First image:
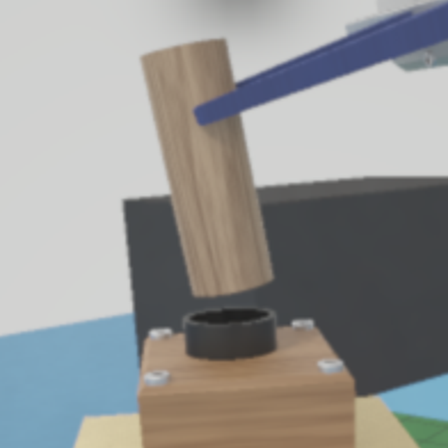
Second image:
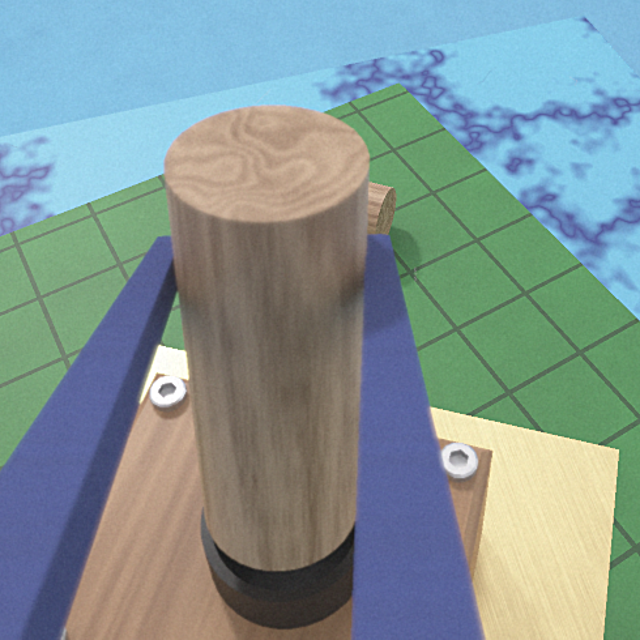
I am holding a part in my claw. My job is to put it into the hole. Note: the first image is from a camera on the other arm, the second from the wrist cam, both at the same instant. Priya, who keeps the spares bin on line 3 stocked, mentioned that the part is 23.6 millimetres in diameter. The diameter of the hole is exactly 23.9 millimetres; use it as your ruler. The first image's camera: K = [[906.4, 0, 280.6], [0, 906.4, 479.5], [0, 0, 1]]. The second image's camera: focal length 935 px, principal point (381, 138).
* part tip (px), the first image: (233, 285)
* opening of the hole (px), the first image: (229, 315)
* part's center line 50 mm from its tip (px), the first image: (194, 102)
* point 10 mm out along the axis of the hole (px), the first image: (227, 281)
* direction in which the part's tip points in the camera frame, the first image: [0.19, 0.91, 0.37]
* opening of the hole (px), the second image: (286, 514)
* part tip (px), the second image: (282, 498)
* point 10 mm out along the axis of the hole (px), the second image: (281, 483)
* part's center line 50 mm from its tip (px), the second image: (271, 247)
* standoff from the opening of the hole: 8.6 mm
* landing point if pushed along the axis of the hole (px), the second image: (286, 525)
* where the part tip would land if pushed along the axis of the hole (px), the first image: (235, 315)
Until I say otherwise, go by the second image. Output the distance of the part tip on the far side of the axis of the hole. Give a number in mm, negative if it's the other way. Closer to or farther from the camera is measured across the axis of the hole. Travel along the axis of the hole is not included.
-1.8
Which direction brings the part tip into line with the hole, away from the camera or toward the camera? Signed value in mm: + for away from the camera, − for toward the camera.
1.8
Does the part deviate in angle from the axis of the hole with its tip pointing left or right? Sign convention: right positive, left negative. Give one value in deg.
-4
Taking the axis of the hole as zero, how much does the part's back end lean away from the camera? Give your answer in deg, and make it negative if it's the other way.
7
